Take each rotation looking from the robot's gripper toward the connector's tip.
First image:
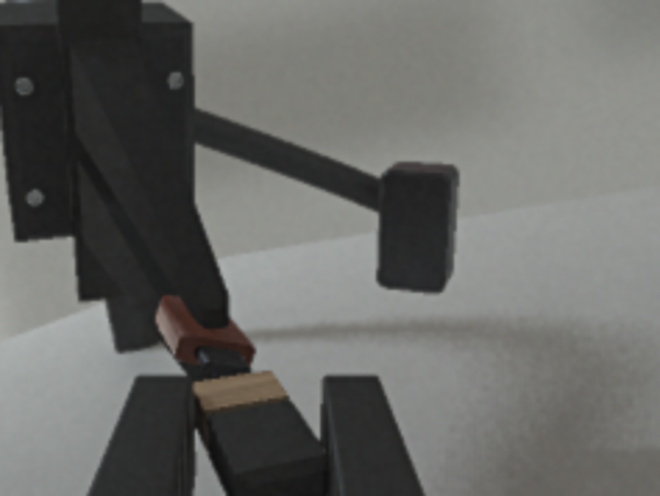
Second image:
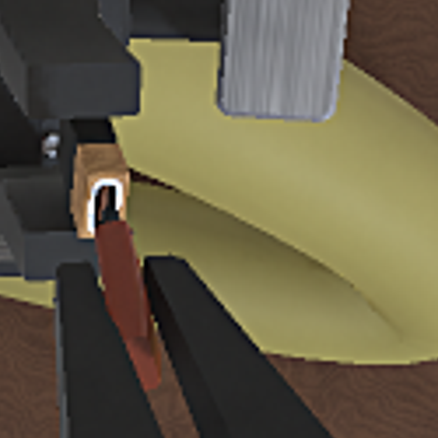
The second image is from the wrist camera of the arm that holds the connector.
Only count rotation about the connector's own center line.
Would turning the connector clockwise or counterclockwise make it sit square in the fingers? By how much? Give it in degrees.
19° clockwise

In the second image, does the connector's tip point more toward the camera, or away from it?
Away
